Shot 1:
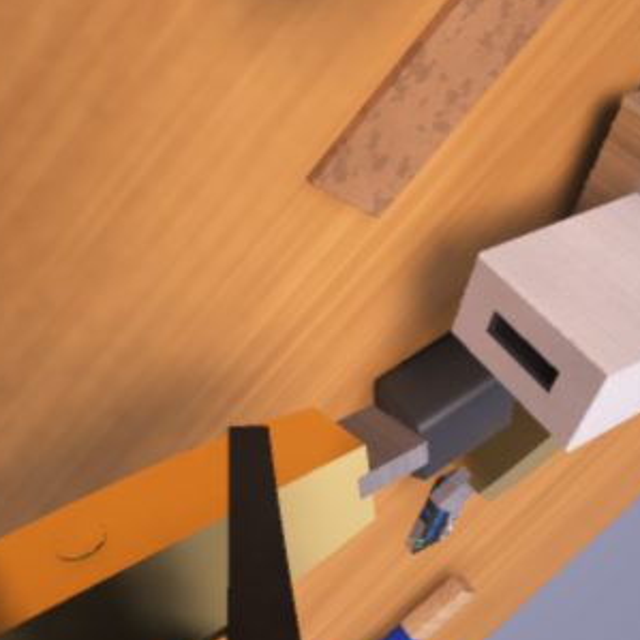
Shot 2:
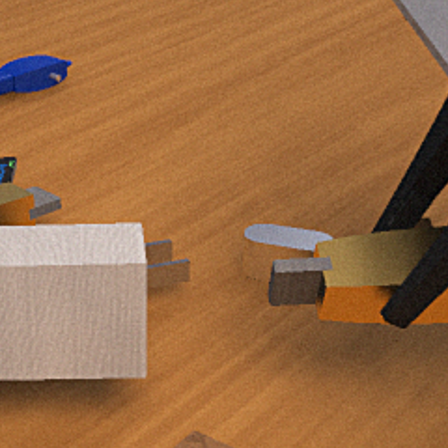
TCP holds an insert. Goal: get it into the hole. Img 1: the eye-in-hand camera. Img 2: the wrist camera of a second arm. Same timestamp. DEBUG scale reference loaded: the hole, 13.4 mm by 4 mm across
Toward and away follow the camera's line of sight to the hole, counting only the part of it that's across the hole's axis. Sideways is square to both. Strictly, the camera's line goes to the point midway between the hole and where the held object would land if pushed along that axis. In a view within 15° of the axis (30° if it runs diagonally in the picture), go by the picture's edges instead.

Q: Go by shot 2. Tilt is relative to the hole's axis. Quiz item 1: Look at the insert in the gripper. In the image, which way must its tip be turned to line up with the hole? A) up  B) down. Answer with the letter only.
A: A
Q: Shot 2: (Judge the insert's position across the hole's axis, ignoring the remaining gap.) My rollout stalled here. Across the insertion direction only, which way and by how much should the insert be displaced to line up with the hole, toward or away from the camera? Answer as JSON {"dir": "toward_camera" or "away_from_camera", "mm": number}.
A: {"dir": "away_from_camera", "mm": 1.6}
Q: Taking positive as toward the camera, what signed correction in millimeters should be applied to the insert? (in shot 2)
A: -1.6 mm
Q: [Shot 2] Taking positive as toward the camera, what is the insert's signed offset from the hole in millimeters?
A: +1.6 mm
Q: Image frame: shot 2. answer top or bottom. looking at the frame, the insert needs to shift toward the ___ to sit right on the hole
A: bottom
